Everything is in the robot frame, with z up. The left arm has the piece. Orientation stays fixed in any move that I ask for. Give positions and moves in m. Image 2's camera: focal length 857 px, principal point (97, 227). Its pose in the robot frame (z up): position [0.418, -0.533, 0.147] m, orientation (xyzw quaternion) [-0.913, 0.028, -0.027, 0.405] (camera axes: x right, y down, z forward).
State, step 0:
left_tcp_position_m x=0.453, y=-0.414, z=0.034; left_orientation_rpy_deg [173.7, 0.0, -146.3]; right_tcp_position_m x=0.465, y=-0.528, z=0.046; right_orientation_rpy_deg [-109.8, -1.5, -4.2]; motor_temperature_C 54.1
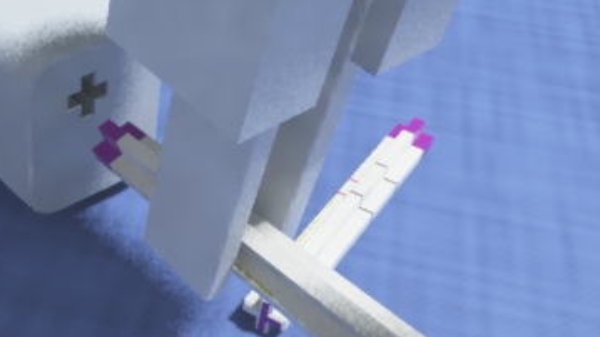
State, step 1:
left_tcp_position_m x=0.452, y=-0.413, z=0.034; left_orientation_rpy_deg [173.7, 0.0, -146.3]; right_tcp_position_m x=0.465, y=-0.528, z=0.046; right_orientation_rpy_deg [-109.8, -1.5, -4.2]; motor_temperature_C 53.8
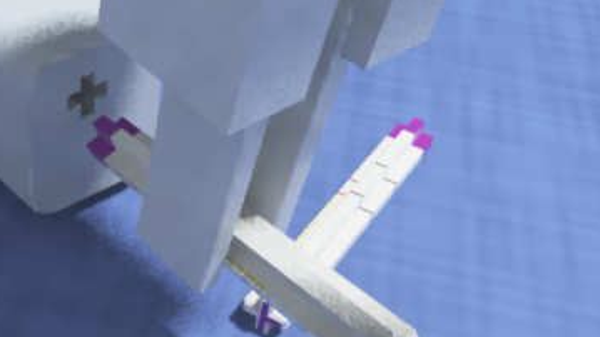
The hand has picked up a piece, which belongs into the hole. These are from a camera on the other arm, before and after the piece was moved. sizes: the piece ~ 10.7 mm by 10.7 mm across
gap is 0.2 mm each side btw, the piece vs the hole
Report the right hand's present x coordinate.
0.465
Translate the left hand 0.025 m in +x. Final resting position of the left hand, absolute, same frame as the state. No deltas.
x=0.477, y=-0.413, z=0.034
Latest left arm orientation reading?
[173.7, 0.0, -146.3]
